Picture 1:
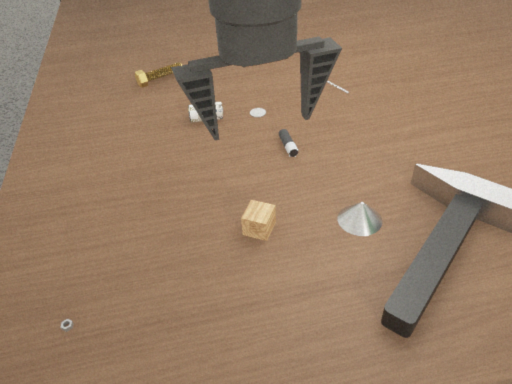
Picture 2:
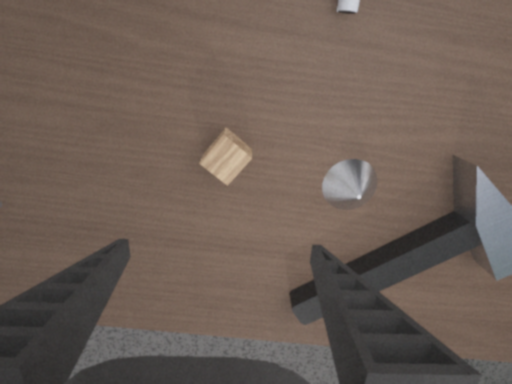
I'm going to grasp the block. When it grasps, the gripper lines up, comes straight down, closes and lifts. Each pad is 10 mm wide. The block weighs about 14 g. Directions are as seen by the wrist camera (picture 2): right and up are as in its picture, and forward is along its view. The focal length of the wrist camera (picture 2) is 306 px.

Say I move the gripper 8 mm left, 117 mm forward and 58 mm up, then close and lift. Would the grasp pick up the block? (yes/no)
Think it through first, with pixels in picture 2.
Open fingertips: (177, 153) and (276, 157)
Their height above the table: 11 mm
Way in: clear.
The fingers overlap it by 16 mm from their tips.
Width at the pads: 41 mm
Once gripped, the pads press on it head-on.
Weight: about 14 g
Center of mass: (226, 155), 0 mm horizontally from the middle of where it's gripped
The pads can hold that.
Answer: yes
